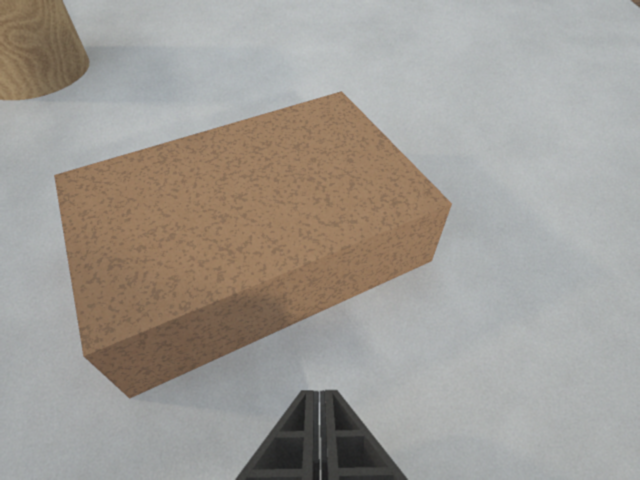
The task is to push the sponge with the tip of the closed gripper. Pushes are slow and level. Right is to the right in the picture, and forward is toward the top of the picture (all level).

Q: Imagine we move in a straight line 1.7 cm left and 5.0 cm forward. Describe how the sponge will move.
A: It slides along with almost no turn.
